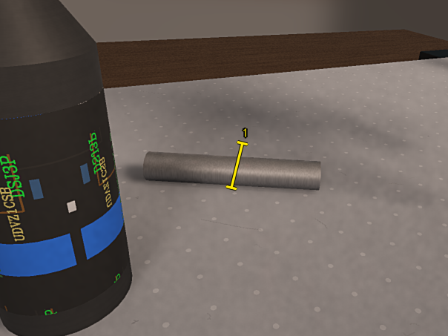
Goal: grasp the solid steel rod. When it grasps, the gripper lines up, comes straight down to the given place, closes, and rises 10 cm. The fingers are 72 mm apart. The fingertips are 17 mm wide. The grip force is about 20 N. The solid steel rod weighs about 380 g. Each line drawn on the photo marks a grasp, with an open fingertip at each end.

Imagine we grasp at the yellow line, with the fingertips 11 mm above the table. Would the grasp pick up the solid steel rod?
Yes.
